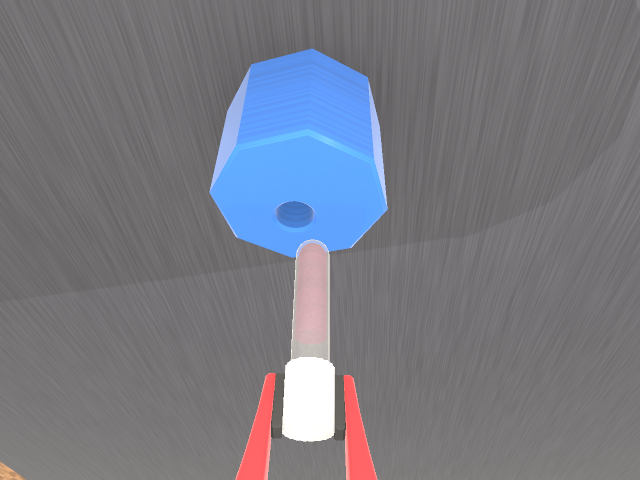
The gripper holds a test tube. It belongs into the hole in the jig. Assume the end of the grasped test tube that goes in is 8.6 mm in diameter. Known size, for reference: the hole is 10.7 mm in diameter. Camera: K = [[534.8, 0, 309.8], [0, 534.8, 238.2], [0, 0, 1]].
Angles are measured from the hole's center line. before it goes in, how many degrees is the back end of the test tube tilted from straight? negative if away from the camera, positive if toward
-3°
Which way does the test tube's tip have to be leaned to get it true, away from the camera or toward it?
Away
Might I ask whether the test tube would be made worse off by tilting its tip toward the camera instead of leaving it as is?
Yes
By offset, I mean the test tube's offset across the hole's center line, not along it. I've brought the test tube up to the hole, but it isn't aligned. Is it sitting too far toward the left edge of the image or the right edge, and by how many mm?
The right edge, 5 mm
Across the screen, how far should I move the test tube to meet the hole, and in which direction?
5 mm to the left
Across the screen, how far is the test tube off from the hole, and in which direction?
5 mm to the right
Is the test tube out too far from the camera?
No
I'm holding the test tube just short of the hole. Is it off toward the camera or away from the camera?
It's off toward the camera.
